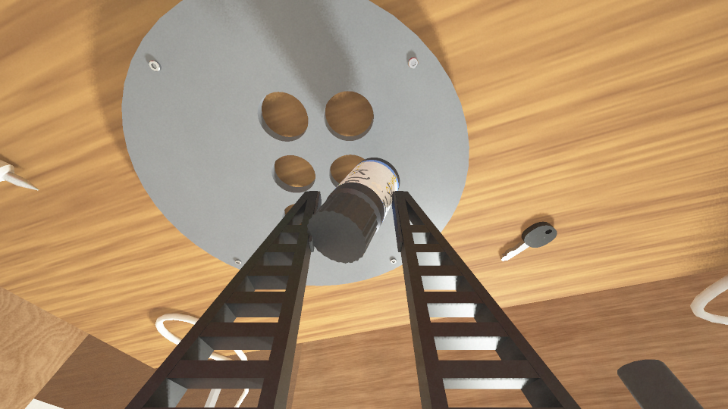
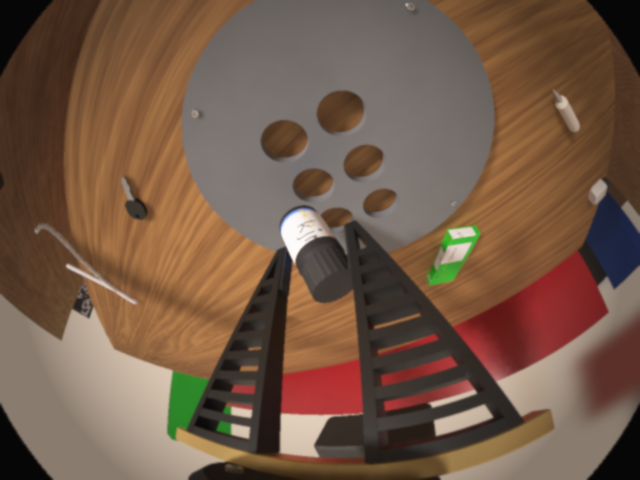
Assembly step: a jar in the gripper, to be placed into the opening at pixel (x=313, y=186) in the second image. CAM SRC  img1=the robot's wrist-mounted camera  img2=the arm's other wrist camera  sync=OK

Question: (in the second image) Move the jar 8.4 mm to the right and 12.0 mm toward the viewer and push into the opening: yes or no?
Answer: No. Swing the jar's rear end 20.0° to the left and 6.2° away from the viewer, pivoting on its leading end. Then make that move, and guide it straight in.
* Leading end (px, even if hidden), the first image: [377, 178]
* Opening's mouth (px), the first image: [350, 174]
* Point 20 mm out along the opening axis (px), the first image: [349, 196]
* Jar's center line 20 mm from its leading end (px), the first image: [363, 199]
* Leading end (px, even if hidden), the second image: [298, 221]
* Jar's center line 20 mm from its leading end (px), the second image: [312, 245]
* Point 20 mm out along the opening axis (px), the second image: [315, 209]
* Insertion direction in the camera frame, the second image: [-0.05, -0.74, 0.67]
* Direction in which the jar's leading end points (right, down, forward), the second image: [-0.39, -0.62, 0.68]
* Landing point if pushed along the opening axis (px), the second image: [298, 203]
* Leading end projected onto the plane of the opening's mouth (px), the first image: [376, 163]
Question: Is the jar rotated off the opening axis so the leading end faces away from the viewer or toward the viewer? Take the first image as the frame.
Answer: Away
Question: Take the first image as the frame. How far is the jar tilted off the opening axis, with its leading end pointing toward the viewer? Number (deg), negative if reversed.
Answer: -5.0
